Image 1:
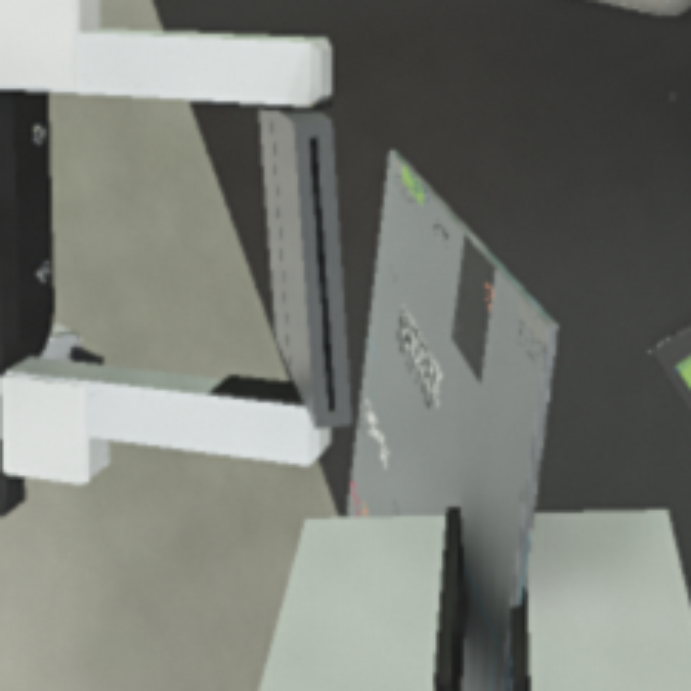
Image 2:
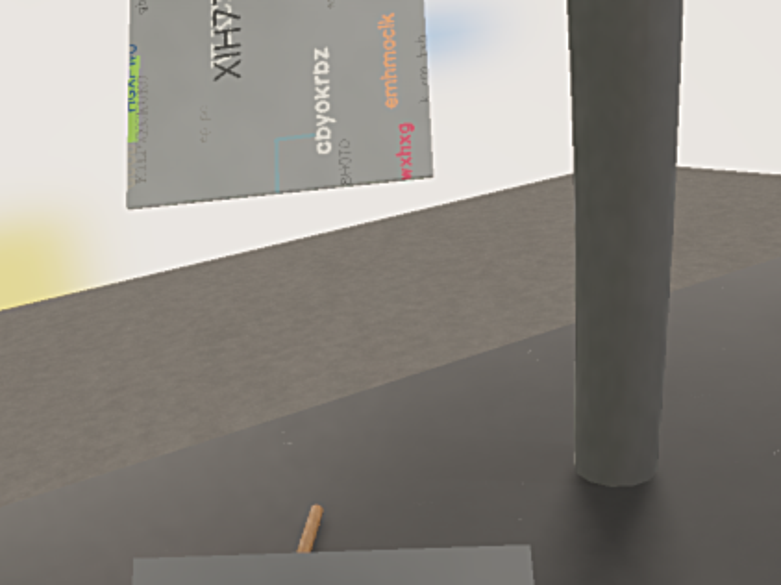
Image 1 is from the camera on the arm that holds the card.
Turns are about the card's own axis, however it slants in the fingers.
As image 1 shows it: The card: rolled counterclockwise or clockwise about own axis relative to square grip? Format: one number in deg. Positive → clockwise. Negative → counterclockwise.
9.9
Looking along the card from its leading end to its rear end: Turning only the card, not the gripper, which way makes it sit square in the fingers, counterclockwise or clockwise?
clockwise
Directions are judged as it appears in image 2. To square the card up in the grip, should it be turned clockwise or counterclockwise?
clockwise
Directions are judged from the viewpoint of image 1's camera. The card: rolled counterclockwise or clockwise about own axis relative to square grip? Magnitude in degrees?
clockwise, 9.9 degrees
